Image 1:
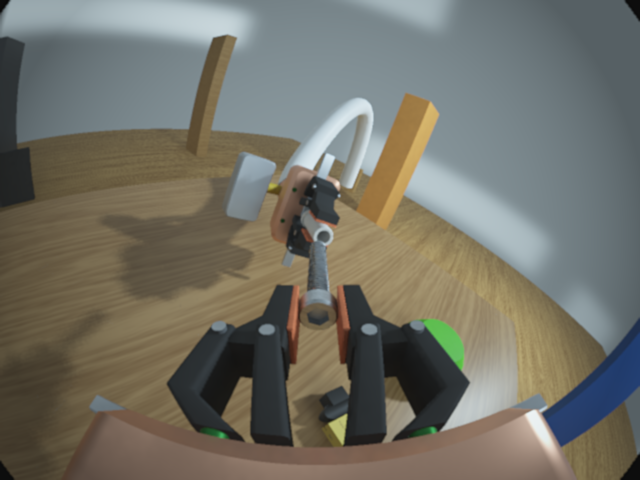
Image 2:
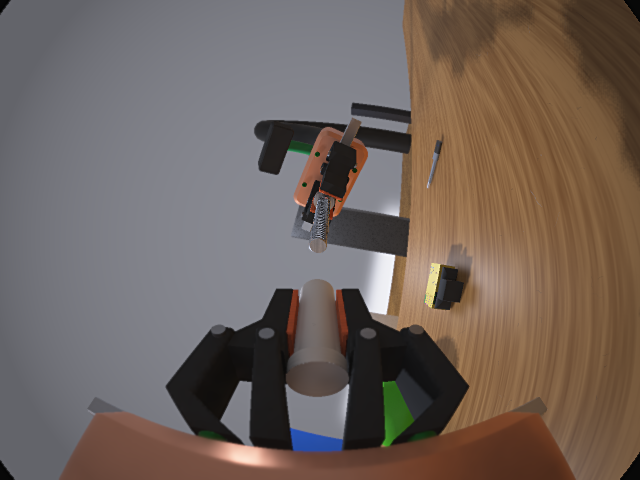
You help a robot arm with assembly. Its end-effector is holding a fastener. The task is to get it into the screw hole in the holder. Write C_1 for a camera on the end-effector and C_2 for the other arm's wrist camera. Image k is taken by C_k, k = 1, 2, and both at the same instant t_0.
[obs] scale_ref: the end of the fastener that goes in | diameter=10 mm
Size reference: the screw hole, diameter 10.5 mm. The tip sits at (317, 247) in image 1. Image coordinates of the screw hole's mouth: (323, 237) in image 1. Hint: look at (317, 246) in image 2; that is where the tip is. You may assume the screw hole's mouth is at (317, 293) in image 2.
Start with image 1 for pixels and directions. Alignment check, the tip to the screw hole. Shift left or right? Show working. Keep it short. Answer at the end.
Tip at (317, 247), screw hole at (323, 237)
Gap along the axis ≈ 27.8 mm
Pushed straight in, it lands at (309, 232)
Its miss has a component of 14.4 px left
Scale that way ≈ 1.35 px/mm
Offset = 14.4 / 1.35 = 10.7 mm
Final answer: right

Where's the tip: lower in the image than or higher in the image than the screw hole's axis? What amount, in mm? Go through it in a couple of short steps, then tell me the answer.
Tip at (317, 247), screw hole at (323, 237)
Gap along the axis ≈ 27.8 mm
Pushed straight in, it lands at (309, 232)
Its miss has a component of 5.5 px up in the image
Scale that way ≈ 1.29 px/mm
Offset = 5.5 / 1.29 = 4.3 mm
Final answer: 4.3 mm higher

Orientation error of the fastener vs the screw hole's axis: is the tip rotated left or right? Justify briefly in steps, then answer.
Tip at (317, 247)
50 mm back along its center line: (318, 293)
If it were straight, that would be at (343, 292)
The difference has a component of 25.1 px left
At about 2.26 px/mm, that's 25.1 / 2.26 = 11.1 mm
Its back end leans asin(11.1 / 50) = 13° that way, so its tip points right
Final answer: right
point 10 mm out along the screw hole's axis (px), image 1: (327, 242)
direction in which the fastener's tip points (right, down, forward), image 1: [0.00, -0.35, 0.94]
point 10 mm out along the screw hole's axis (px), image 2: (317, 281)
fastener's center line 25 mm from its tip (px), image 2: (320, 223)
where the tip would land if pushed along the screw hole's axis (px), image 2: (317, 270)

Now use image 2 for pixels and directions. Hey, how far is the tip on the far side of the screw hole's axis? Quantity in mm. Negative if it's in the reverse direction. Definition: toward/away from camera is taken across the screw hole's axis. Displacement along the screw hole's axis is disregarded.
-11.5

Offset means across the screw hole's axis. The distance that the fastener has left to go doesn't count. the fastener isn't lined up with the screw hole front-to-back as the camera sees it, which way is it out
forward, toward the camera
